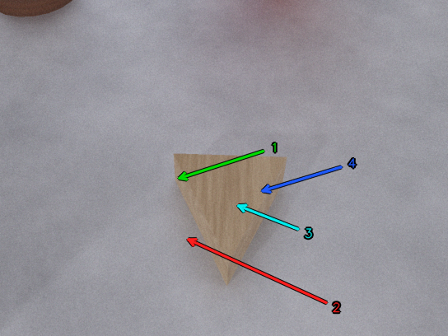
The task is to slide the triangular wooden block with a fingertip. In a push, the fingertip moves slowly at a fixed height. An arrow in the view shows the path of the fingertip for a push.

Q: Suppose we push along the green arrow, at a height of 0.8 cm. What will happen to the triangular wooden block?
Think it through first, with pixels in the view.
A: The push goes from [263, 151] to [179, 178].
In the view, it goes mostly left.
The center of mass is at [228, 200].
The push's line passes above the center of mass.
Pushing left, above the center of mass, turns it counterclockwise.
Answer: It slides, and turns counterclockwise by about 20° (seen from above).
